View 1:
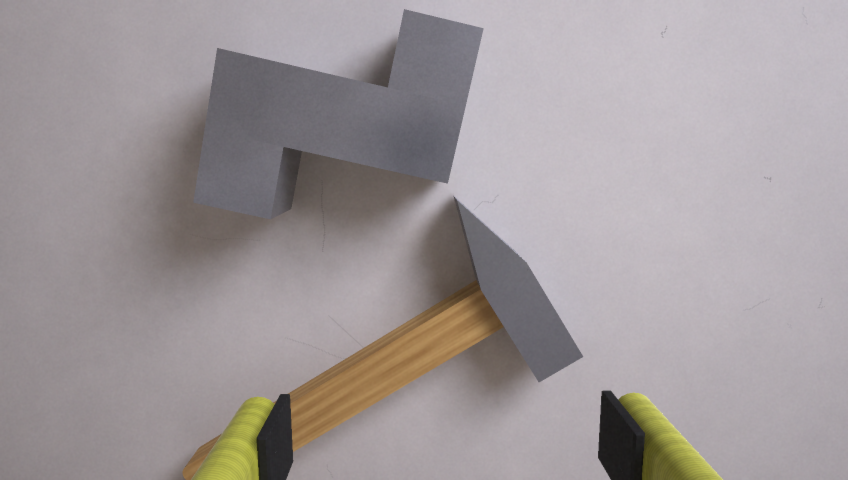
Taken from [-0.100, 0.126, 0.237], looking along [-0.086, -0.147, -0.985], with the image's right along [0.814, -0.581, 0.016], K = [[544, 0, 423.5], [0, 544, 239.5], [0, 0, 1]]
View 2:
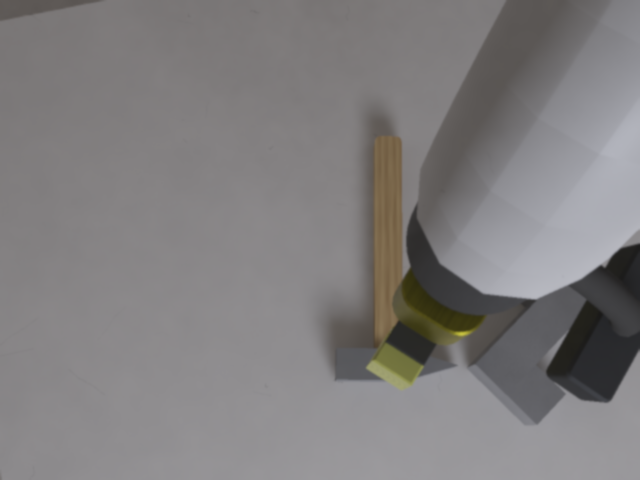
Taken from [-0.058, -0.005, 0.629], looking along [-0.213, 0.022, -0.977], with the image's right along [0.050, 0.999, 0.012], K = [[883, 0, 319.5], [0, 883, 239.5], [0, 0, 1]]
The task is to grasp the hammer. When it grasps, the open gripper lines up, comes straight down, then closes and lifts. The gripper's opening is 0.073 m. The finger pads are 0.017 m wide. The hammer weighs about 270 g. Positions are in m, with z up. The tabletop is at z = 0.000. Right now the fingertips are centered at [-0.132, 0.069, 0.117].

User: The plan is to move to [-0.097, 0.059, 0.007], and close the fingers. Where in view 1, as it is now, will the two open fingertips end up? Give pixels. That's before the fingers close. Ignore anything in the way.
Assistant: [425, 271] and [594, 270]

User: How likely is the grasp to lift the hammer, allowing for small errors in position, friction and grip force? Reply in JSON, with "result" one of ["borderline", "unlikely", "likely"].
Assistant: {"result": "likely"}

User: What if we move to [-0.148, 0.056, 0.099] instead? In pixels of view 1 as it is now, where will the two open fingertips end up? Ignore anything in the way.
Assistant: [286, 460] and [551, 457]

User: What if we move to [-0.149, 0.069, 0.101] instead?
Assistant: [254, 432] and [525, 428]

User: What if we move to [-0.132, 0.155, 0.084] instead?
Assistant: [123, 128] and [391, 127]

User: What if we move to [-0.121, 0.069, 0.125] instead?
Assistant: [322, 419] and [653, 415]

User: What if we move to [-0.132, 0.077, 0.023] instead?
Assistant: [330, 295] and [510, 293]

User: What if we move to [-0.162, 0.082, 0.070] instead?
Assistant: [223, 372] and [449, 370]
